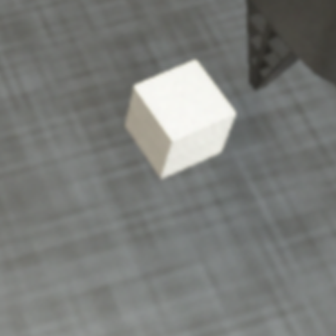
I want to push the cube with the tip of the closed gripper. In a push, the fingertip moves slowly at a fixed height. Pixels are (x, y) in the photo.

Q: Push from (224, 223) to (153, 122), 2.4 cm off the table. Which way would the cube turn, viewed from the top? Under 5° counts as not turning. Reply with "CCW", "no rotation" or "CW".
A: CW
